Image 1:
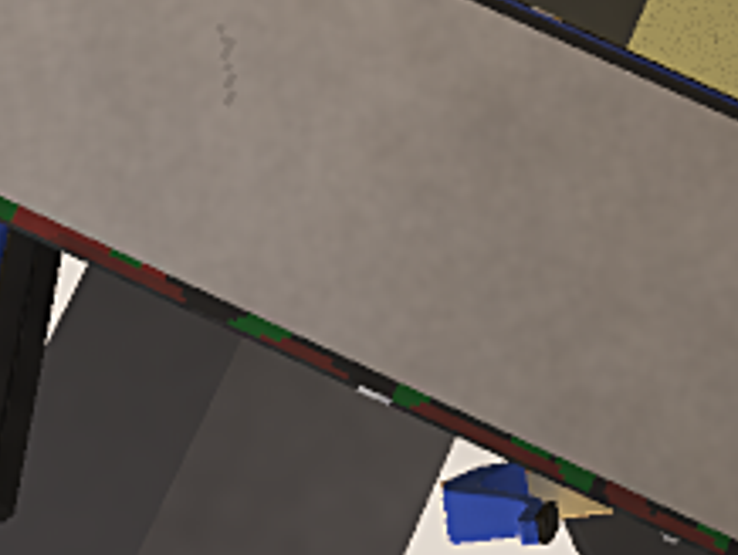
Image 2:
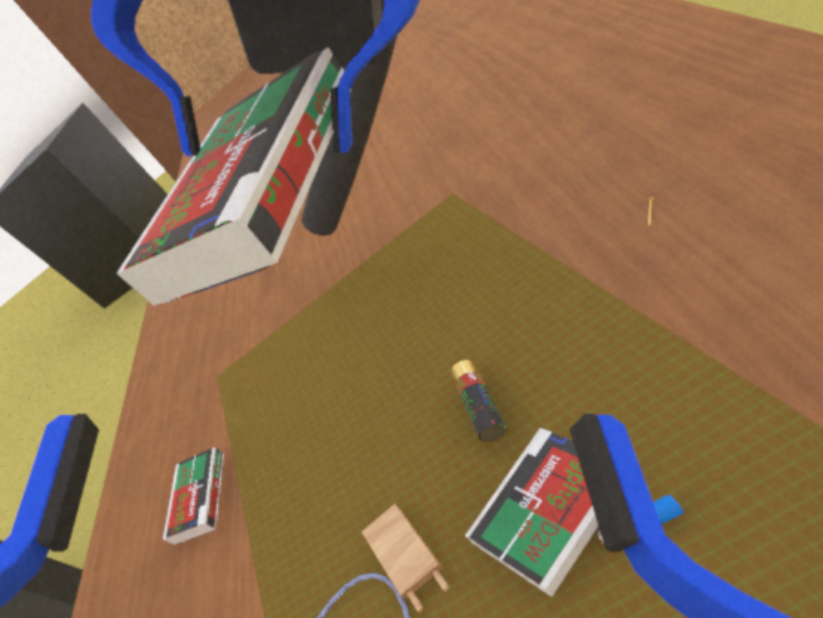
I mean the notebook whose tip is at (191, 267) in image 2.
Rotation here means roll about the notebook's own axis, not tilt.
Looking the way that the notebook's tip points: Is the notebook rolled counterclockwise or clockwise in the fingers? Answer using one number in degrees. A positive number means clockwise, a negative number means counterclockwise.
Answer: 24.6
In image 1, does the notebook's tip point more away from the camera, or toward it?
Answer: Away
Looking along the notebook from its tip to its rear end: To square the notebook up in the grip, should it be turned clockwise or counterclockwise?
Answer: Clockwise
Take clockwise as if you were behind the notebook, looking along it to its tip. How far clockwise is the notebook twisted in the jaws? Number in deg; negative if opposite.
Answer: 24.6
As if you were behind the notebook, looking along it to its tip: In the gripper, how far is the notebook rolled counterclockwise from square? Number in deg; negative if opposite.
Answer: -24.6
